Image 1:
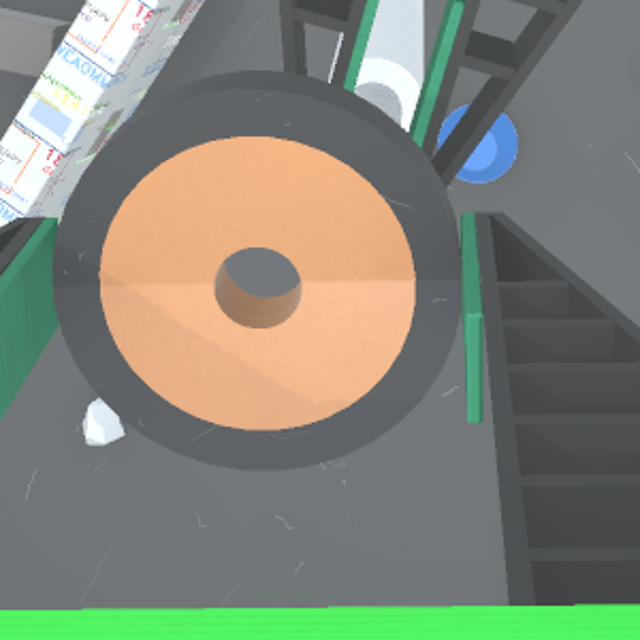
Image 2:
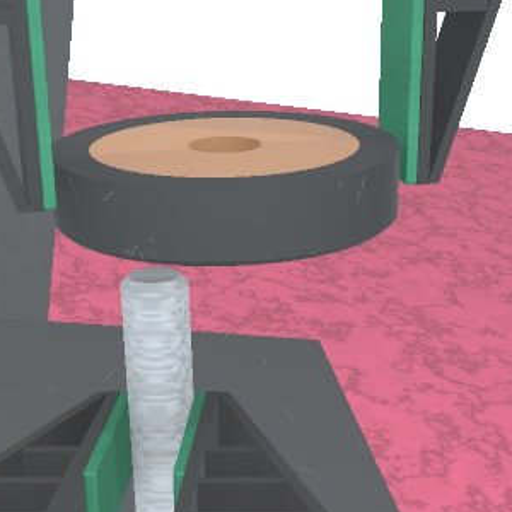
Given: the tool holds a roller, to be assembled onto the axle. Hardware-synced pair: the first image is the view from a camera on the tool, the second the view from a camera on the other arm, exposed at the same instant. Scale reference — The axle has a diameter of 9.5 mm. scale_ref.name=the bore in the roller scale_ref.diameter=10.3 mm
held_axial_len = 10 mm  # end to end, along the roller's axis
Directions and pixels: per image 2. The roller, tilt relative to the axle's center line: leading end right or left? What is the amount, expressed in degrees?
0°

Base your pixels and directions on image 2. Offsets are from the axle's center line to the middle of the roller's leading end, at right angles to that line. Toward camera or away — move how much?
3.7 mm toward the camera.

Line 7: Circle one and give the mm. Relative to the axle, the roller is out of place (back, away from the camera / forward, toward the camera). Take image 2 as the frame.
Back, away from the camera, 3.7 mm
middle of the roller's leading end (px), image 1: (265, 258)
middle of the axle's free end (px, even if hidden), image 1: (358, 225)
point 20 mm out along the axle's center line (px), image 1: (350, 282)
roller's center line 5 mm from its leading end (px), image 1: (262, 273)
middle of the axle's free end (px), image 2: (154, 274)
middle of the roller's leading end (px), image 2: (227, 214)
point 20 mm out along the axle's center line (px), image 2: (146, 131)
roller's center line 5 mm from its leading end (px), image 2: (226, 179)
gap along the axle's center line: 7.3 mm
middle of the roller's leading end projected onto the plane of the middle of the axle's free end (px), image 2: (229, 264)
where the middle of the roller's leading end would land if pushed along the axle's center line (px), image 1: (271, 238)
